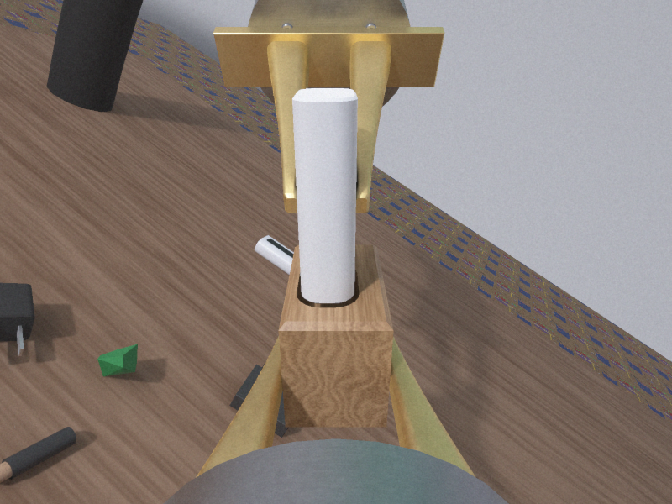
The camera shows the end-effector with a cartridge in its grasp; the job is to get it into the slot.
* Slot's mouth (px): (328, 283)
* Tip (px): (328, 283)
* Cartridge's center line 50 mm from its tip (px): (326, 131)
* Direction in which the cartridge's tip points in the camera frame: [0.00, 0.90, 0.44]
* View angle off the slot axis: 60°

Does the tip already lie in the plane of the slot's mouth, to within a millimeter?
Yes
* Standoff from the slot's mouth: 0.2 mm
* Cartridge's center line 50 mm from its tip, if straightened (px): (326, 131)
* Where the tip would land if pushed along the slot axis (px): (328, 283)

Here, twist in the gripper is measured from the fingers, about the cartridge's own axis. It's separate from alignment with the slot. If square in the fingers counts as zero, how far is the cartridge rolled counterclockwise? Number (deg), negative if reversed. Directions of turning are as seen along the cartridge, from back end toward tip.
0

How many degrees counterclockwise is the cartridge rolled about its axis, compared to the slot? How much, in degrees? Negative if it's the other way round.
0

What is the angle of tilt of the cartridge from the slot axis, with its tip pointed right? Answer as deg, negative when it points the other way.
0
